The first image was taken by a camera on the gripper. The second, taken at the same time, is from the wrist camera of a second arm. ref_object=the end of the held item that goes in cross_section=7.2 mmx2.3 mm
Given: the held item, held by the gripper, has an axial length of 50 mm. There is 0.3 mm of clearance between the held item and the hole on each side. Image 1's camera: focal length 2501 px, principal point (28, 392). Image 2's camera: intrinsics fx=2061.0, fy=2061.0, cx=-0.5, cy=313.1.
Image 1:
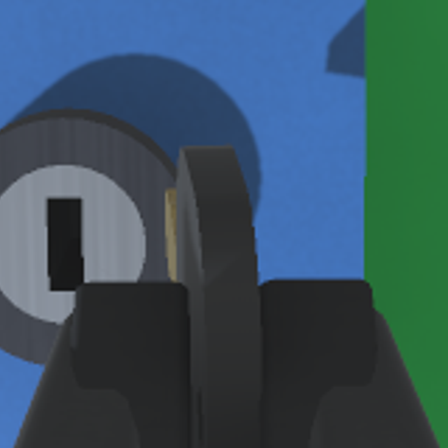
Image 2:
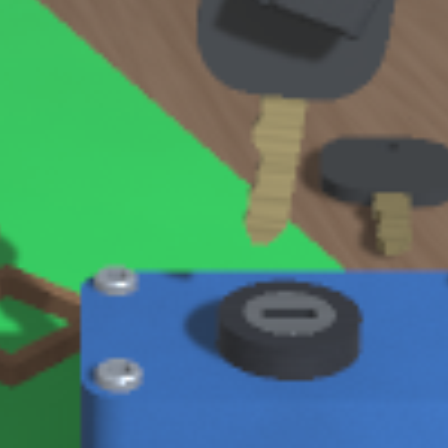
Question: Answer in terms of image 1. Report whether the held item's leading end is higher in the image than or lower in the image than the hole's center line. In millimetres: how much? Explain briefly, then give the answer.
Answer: Leading end at (179, 210), hole at (65, 244)
Gap along the axis ≈ 6.7 mm
Pushed straight in, it lands at (182, 195)
Its miss has a component of 51.8 px toward the top of the picture
Scale that way ≈ 12.12 px/mm
Offset = 51.8 / 12.12 = 4.3 mm
Answer: 4.3 mm higher

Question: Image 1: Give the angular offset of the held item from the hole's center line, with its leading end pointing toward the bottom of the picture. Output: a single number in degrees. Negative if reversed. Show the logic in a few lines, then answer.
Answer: Leading end at (179, 210)
30 mm back along its center line: (209, 339)
If it were straight, that would be at (161, 291)
The difference has a component of 47.4 px toward the bottom of the picture
At about 14.59 px/mm, that's 47.4 / 14.59 = 3.2 mm
Its tail end leans asin(3.2 / 30) = 6° that way, so its leading end points toward the top of the picture
Answer: -6
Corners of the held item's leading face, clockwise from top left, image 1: (164, 197), (193, 196), (194, 222), (165, 223)
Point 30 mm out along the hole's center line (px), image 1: (29, 328)
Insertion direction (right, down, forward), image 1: [0.10, -0.25, 0.96]
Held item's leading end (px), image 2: (258, 242)
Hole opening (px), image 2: (289, 313)
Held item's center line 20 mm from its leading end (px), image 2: (279, 112)
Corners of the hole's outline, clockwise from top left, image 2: (261, 308), (315, 308), (317, 318), (263, 317)
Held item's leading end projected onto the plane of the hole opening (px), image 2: (256, 282)
